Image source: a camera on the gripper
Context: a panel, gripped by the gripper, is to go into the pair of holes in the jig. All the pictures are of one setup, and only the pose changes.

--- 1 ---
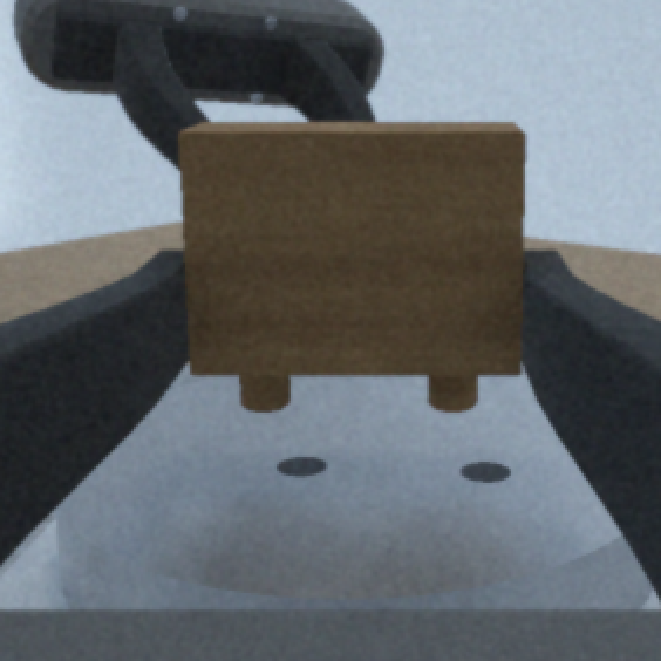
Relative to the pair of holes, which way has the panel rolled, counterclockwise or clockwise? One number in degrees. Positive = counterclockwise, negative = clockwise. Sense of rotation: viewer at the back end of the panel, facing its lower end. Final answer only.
4
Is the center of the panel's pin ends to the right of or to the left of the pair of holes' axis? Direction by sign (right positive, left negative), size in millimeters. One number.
-5.0
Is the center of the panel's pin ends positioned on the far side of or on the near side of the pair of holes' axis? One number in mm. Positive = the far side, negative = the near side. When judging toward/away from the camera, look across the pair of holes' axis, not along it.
0.4
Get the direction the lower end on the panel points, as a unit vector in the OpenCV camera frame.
[0.00, 0.98, 0.22]
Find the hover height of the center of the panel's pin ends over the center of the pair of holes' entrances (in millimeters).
9.9 mm

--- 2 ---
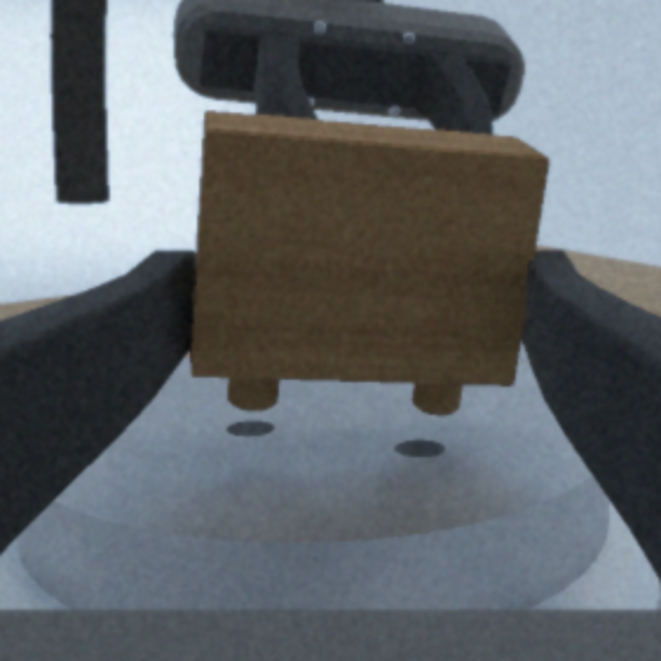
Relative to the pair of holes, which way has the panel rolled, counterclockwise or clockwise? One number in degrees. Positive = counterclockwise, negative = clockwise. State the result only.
30
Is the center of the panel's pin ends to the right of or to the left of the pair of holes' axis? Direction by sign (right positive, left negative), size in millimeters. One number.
1.9
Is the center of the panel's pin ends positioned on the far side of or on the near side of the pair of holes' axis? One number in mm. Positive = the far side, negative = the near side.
-2.0
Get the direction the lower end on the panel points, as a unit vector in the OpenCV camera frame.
[-0.12, 0.95, 0.29]
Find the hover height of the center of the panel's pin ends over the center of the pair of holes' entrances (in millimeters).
5.8 mm

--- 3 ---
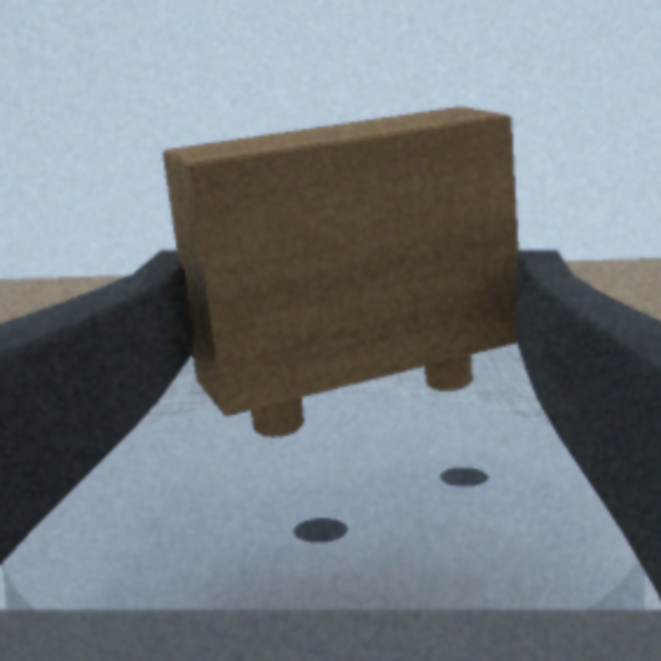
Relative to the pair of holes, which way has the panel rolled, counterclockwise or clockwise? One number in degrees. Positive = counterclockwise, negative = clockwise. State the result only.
-16
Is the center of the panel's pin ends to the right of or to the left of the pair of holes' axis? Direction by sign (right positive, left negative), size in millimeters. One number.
-4.1
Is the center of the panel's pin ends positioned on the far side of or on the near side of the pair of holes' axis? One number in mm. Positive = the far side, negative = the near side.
4.9
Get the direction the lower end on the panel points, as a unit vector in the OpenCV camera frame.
[0.08, 0.96, 0.28]
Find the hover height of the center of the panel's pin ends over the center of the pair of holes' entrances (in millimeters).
13.2 mm
